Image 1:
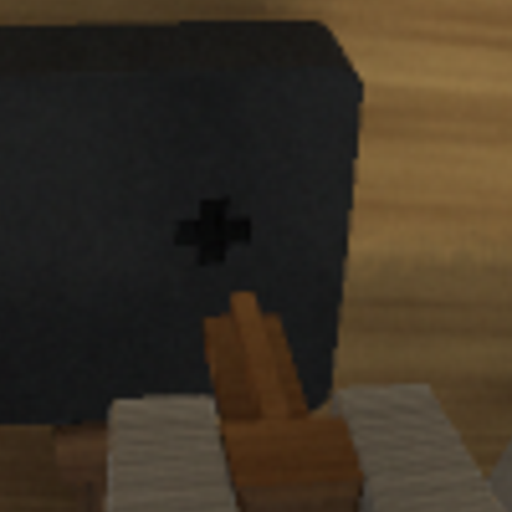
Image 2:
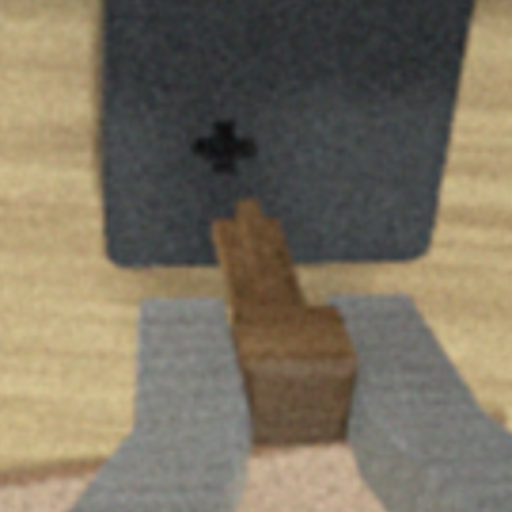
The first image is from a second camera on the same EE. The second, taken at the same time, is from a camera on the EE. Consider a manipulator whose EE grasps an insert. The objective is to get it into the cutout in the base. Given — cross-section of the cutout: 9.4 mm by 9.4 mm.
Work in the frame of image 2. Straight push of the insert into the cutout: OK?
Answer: Yes. It's lined up and straight, so slide it straight in.

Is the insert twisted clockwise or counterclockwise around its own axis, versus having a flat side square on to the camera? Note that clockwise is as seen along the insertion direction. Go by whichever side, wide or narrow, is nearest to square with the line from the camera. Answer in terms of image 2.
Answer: clockwise
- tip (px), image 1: (239, 324)
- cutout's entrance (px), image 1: (213, 232)
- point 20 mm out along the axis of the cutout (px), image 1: (237, 322)
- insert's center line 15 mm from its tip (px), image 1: (262, 408)
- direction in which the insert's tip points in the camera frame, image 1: [-0.03, -0.48, 0.88]
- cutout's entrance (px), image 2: (224, 147)
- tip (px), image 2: (245, 226)
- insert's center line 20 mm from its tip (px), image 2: (273, 324)
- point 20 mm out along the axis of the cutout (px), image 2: (245, 223)
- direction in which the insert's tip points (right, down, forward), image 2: [-0.03, -0.48, 0.88]
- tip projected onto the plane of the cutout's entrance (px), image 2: (223, 149)
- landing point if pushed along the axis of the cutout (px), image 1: (214, 230)
